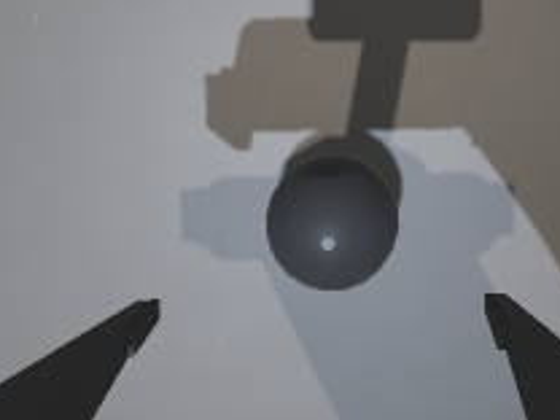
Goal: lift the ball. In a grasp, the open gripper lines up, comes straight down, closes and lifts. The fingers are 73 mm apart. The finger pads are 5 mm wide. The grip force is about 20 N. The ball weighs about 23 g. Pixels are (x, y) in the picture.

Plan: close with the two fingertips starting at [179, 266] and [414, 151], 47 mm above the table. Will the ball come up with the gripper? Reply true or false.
false
